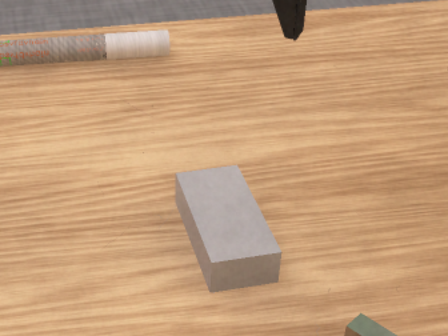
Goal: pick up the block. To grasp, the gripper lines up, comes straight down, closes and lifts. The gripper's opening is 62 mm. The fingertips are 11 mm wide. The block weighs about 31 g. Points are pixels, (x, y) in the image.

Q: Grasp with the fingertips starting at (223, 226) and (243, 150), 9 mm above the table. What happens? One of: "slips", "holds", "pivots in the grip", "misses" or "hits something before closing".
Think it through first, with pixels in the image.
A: Way in: a finger hits the block at (235, 213).
Answer: hits something before closing
